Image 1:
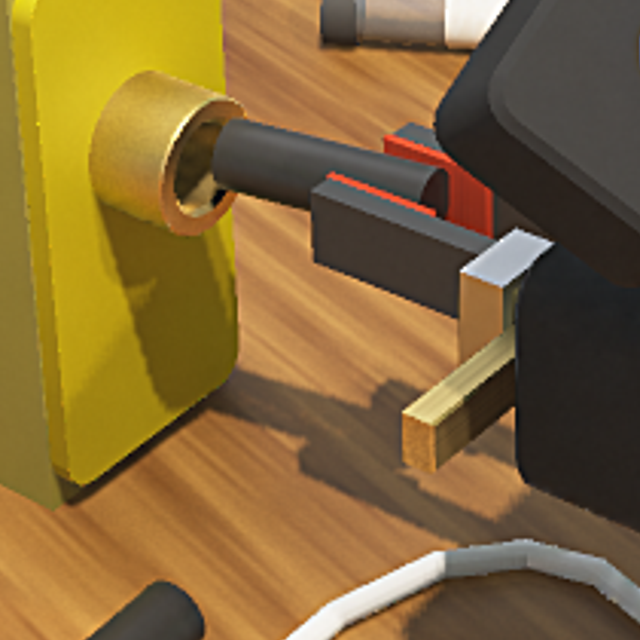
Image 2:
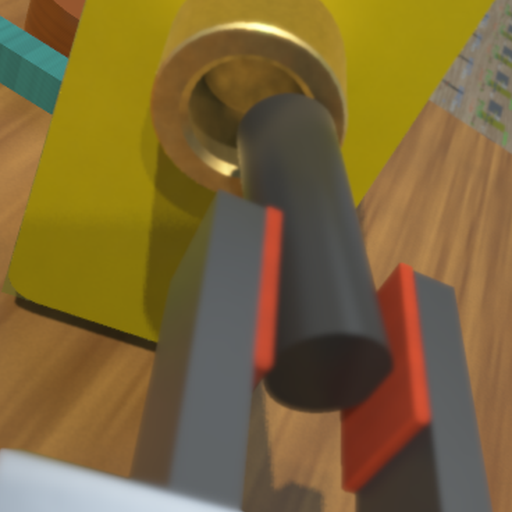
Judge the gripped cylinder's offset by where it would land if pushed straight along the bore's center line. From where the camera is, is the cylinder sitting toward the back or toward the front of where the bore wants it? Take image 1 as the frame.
back
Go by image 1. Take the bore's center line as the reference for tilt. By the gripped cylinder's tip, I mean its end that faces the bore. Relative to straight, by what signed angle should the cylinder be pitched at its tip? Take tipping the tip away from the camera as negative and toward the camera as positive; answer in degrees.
-7°
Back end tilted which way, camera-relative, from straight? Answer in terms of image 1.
Away from the camera.
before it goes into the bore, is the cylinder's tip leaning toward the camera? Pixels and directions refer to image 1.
yes
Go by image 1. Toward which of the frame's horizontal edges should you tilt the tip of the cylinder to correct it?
Toward the top edge
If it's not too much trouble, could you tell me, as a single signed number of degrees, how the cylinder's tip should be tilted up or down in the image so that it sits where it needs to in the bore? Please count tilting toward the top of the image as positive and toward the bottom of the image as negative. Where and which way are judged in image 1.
+6°
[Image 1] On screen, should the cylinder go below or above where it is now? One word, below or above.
below
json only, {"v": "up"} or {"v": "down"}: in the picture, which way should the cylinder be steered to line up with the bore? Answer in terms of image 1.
{"v": "down"}
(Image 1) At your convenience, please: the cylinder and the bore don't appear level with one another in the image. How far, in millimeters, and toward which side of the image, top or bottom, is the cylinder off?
Toward the top, 3.7 mm
